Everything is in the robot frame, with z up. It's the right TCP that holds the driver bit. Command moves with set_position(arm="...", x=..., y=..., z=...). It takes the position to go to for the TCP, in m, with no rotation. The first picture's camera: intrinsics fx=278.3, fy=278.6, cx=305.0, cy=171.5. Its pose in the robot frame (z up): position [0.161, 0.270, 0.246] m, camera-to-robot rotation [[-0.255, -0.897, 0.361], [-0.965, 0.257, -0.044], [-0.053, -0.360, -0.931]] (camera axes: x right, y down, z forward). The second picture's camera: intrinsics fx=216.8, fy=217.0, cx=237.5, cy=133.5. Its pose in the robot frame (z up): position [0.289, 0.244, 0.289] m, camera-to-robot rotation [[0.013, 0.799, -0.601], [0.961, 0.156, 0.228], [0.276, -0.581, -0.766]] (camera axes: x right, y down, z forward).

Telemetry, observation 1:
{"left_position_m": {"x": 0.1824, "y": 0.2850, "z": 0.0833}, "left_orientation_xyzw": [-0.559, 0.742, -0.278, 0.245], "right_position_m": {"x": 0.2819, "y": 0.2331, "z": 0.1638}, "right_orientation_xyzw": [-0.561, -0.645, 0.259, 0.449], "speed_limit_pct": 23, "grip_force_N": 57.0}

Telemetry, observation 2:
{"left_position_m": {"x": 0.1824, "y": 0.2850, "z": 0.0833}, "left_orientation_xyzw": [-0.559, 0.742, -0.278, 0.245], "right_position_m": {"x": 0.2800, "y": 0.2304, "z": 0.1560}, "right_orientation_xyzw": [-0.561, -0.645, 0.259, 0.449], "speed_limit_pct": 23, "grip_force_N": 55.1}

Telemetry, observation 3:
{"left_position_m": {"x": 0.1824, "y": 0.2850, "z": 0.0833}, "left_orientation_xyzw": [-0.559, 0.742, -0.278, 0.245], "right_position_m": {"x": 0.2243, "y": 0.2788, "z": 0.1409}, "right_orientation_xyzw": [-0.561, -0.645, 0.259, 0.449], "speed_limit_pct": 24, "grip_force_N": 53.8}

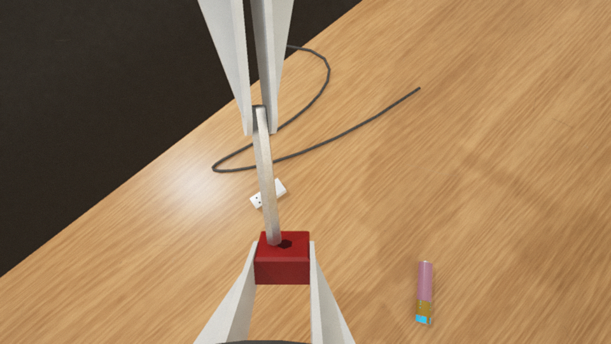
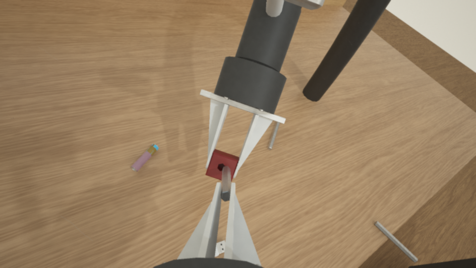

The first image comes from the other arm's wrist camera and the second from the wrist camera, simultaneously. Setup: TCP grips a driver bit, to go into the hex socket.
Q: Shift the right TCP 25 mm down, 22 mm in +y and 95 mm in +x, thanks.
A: set_position(arm="right", x=0.3193, y=0.3008, z=0.1159)
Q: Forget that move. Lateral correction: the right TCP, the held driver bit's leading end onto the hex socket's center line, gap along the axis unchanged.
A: set_position(arm="right", x=0.2229, y=0.2737, z=0.1407)
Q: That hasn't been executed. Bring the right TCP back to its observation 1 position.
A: set_position(arm="right", x=0.2819, y=0.2331, z=0.1638)
